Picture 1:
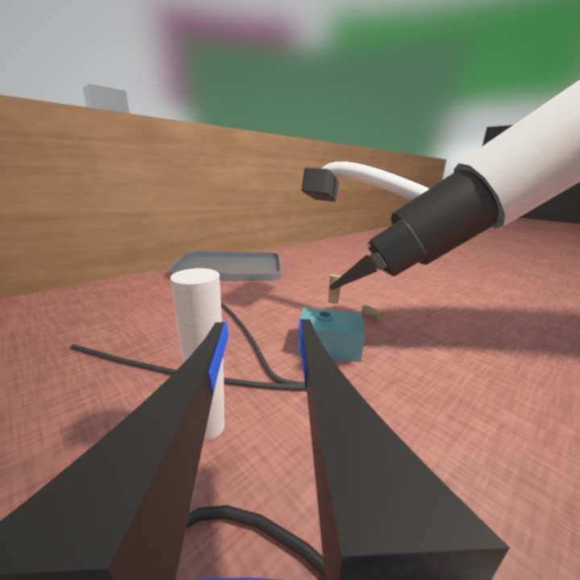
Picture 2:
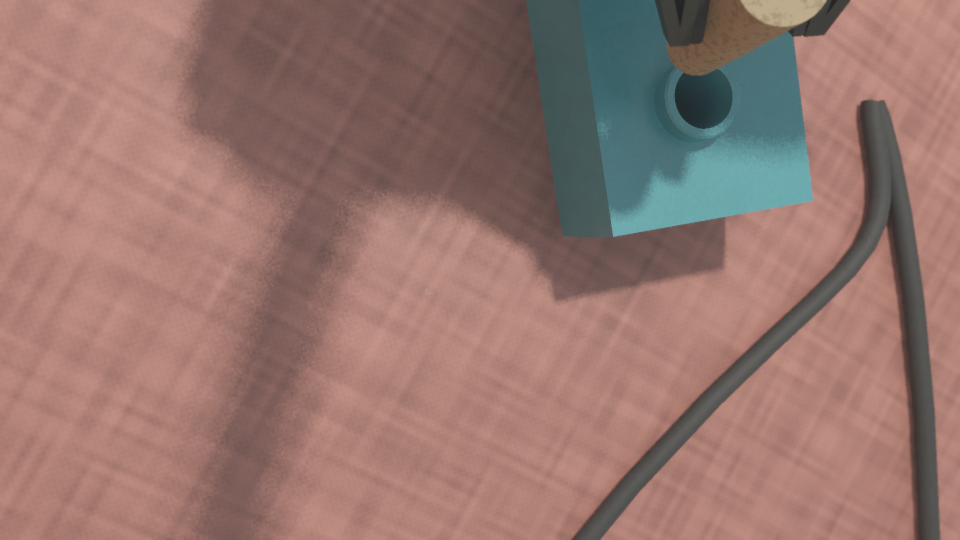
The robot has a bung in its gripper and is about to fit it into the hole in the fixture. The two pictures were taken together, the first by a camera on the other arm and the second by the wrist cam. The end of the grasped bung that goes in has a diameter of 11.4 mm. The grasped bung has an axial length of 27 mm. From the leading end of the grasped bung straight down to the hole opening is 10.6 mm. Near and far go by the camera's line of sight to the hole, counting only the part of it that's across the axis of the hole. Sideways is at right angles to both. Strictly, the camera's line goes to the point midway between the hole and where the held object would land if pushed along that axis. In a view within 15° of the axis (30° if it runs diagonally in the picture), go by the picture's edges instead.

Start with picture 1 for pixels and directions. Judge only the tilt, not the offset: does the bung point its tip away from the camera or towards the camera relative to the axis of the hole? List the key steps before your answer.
If it were straight, the bung would be seen about 66° from end-on
It's seen about 75° from end-on
Its back end leans 75 - 66 = 9° away from the camera, so its tip points towards the camera
Answer: towards
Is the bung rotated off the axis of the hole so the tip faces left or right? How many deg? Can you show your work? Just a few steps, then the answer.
Tip at (333, 302)
20 mm back along its center line: (335, 282)
If it were straight, that would be at (334, 283)
The difference has a component of 0.2 px right
At about 1.05 px/mm, that's 0.2 / 1.05 = 0.2 mm
Its back end leans asin(0.2 / 20) = 1° that way, so its tip points left
Answer: left, 1°
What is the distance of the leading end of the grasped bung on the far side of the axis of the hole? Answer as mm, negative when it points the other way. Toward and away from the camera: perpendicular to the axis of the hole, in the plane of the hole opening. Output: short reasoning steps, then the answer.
Picture 1: tip at (333, 302), hole at (324, 314)
Picture 2: tip at (697, 44), hole at (703, 96)
Let g be the gap along the axis, d the offset away from picture 1's camera, and s the offset to the right in picture 1
s ≈ 6.9 mm
In picture 1 it looks 12.6 mm out along the axis: 0.9 g + 0.44 d - 0.01 s = 12.6
In picture 2 it looks 1.7 mm out along the axis: 0.55 g - 0.81 d + 0.21 s = 1.7
Solving: g = 10.7 mm, d = 6.9 mm
Answer: 6.9
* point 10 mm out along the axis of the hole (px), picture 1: (325, 305)
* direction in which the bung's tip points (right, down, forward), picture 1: [-0.07, 0.97, 0.22]
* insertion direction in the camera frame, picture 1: [-0.03, 0.93, 0.37]
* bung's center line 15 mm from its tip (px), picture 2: (739, 11)
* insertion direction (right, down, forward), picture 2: [-0.19, -0.05, 0.98]
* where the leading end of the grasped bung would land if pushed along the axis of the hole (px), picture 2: (665, 62)
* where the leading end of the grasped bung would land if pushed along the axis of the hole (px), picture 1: (332, 312)
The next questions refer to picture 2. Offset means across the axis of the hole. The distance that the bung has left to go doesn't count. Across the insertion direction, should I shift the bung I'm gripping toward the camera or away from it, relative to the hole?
I should shift it away from the camera.
